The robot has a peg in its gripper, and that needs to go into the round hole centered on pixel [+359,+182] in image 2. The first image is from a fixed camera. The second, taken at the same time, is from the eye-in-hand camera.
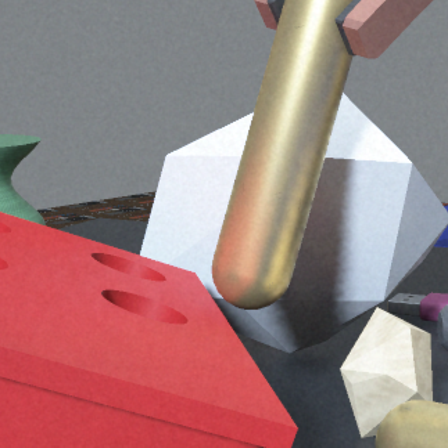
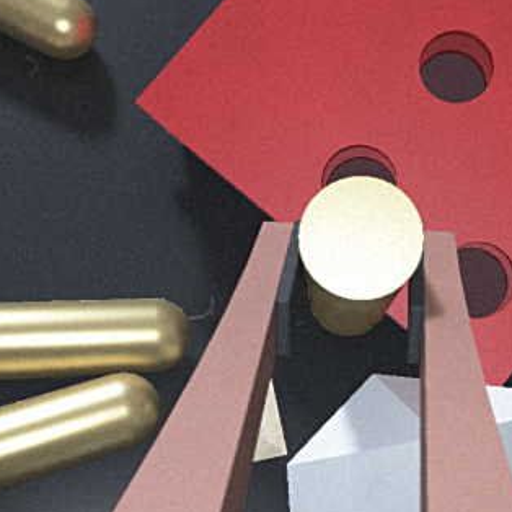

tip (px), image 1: (241, 307)
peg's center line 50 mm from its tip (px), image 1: (296, 108)
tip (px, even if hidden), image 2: (348, 299)
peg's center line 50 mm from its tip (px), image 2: (353, 276)

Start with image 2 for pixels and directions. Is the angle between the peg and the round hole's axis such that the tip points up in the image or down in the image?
down

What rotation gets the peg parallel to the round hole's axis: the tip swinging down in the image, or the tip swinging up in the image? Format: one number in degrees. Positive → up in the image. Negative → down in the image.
4.1

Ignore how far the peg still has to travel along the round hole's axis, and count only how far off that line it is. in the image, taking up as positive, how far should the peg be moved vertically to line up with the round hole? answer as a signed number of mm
+31 mm
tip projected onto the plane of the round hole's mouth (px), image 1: (237, 318)
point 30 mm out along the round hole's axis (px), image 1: (193, 178)

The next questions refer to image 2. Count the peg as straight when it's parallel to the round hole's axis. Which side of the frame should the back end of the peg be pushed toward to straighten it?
Left
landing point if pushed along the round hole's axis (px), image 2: (348, 300)
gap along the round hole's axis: 0.3 cm

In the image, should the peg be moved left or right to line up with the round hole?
Right

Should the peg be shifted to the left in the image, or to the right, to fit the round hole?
It should be shifted to the right.
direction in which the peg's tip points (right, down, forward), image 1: [-0.27, 0.96, -0.02]
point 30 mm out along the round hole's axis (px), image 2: (356, 164)
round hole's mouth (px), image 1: (144, 306)
